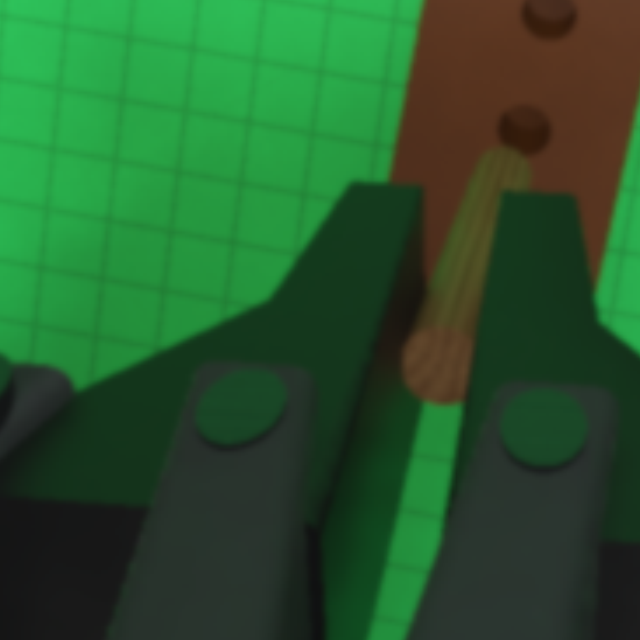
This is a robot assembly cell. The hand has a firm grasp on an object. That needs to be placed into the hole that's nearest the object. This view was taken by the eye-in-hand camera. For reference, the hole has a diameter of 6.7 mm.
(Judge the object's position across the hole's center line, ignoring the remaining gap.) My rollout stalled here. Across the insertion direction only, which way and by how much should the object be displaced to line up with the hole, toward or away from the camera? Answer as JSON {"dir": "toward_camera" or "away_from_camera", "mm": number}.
{"dir": "away_from_camera", "mm": 2}

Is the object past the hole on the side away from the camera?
No

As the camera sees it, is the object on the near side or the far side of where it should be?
the near side

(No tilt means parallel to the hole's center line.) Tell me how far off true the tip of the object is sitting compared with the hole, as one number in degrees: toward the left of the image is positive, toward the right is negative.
-2°

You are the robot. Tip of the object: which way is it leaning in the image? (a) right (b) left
a

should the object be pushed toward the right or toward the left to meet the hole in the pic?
toward the right

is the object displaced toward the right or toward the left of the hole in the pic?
toward the left

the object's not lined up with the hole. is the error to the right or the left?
to the left

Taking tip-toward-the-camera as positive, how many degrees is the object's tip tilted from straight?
-2 degrees

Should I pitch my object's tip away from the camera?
No.

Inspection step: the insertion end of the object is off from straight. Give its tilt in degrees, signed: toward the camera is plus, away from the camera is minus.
-2°
